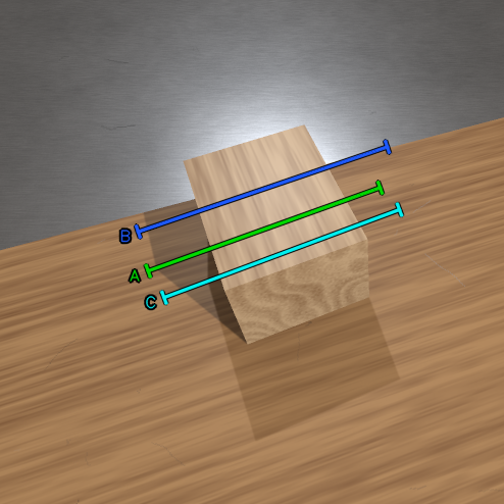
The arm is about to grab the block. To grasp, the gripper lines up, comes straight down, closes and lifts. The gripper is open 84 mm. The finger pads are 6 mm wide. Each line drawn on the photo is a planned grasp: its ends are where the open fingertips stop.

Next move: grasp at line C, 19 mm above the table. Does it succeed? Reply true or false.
true
